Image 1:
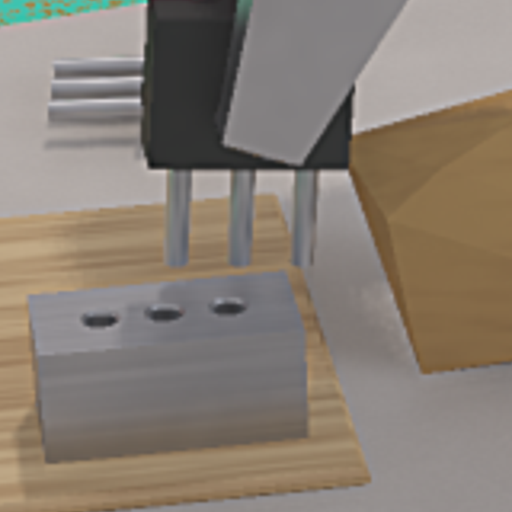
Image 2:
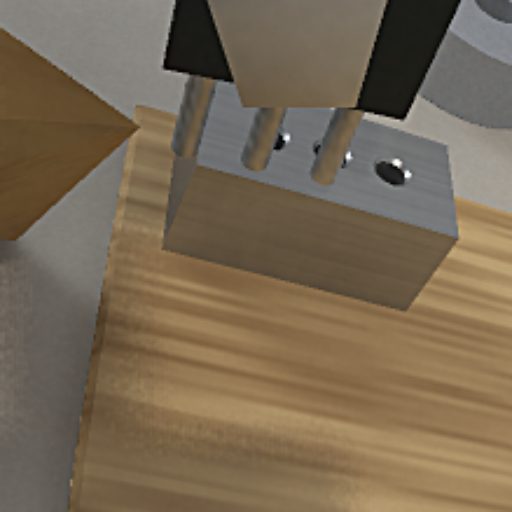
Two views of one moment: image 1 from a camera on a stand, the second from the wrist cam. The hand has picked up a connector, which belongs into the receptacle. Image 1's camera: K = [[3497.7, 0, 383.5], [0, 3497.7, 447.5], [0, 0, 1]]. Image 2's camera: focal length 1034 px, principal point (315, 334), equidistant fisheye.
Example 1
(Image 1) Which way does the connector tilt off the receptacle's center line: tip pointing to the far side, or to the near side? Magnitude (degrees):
3 degrees to the near side
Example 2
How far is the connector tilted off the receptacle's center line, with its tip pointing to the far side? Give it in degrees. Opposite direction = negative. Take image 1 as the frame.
-3
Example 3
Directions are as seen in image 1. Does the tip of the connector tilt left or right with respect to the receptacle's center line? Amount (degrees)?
5 degrees left
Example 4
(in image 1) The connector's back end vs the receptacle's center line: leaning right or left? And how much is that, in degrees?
5 degrees right
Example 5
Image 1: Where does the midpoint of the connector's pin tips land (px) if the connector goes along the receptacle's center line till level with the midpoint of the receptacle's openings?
(239, 277)
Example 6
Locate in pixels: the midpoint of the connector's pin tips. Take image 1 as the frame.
(238, 262)
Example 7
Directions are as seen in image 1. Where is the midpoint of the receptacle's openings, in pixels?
(164, 312)
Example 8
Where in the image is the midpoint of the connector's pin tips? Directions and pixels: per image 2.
(254, 161)
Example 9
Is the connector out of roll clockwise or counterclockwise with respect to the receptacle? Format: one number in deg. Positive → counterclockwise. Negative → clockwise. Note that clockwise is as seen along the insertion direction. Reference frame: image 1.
0
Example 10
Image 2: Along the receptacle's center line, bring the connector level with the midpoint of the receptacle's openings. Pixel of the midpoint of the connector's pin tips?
(248, 174)
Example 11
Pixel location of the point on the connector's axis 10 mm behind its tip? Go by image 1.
(242, 188)
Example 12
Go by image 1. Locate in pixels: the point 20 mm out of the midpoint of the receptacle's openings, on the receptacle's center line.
(155, 165)
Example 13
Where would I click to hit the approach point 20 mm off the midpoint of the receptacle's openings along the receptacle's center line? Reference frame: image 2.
(401, 28)
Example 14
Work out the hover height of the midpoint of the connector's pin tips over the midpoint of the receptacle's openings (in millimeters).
2
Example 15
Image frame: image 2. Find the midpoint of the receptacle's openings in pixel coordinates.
(332, 153)
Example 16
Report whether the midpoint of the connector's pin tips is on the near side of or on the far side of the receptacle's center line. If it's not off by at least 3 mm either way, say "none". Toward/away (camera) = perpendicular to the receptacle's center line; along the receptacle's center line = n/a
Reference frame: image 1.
Far side
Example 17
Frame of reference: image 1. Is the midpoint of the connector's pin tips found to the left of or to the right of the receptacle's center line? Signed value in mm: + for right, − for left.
10
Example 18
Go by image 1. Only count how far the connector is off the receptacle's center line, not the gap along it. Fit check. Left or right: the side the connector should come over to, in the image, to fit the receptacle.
Left
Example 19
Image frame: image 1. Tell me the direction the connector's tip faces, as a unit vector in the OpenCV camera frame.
[-0.07, 0.90, 0.44]
